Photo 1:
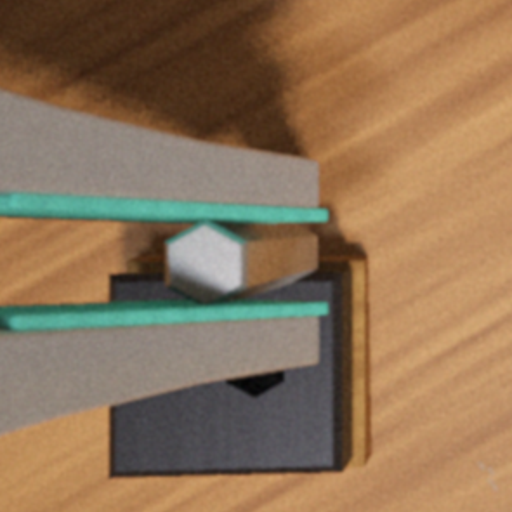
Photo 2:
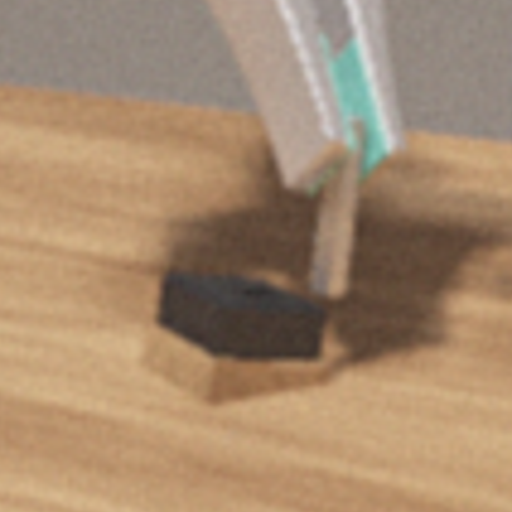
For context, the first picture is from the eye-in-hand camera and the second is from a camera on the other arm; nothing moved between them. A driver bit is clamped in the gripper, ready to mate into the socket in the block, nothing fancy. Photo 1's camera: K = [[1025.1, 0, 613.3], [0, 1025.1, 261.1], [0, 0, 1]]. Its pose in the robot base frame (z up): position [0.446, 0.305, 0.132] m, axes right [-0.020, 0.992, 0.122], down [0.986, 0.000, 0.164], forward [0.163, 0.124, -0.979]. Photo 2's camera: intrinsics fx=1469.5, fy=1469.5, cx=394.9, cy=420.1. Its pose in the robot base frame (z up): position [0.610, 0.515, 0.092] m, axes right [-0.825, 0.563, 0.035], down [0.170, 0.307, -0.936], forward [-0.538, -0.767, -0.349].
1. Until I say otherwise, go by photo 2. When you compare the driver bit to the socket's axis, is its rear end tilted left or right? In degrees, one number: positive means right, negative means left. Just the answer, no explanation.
-2

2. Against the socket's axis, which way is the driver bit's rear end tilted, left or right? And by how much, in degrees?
left, 2 degrees
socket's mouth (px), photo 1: (255, 365)
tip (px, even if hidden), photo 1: (289, 251)
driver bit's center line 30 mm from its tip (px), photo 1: (218, 262)
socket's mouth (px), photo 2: (258, 293)
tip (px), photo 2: (326, 293)
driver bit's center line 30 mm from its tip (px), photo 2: (346, 136)
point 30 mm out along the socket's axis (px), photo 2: (281, 134)
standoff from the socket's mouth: 0.15 cm
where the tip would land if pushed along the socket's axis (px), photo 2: (325, 300)
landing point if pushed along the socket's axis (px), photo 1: (292, 251)

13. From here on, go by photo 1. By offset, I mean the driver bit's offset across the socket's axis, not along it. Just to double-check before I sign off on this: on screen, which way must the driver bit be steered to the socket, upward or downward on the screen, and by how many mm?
Downward, 12.8 mm

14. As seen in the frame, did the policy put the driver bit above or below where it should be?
Above

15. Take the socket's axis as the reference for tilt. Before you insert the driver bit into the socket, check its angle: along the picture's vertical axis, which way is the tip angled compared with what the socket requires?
Up

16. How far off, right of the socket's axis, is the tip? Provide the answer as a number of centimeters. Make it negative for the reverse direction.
0.41

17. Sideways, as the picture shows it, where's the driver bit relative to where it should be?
Too far right
